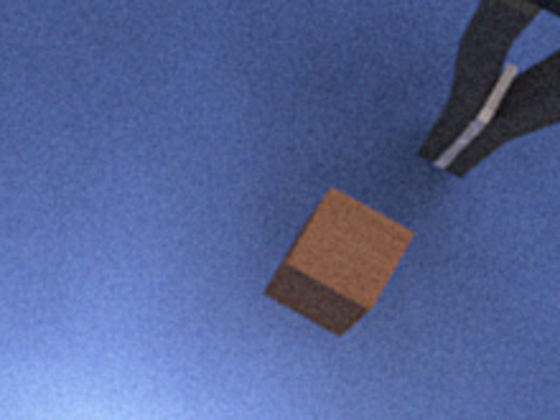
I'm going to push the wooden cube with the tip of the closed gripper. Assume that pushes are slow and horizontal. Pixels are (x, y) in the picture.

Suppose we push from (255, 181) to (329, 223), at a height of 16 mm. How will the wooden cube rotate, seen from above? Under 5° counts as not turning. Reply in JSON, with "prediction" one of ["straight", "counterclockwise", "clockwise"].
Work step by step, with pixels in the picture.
In the picture, it goes mostly right.
The center of mass is at (335, 264).
The push's line passes above the center of mass.
Pushing right, above the center of mass, turns it clockwise.
Answer: {"prediction": "clockwise"}
